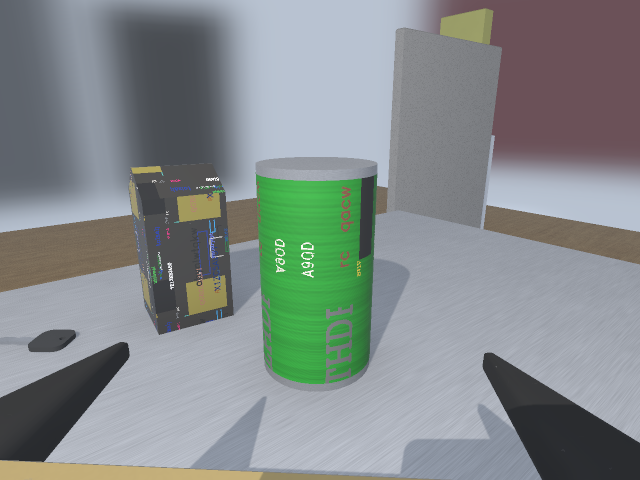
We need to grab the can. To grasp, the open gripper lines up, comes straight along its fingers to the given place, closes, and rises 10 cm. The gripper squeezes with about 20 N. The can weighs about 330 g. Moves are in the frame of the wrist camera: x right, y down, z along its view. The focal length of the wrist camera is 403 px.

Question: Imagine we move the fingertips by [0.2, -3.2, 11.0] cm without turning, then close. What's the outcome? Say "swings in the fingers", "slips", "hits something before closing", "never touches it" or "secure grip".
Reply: secure grip

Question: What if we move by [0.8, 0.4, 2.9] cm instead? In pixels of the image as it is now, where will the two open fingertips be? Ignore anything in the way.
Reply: [187, 339] and [471, 347]

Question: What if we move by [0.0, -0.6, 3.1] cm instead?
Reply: [168, 311] and [448, 318]
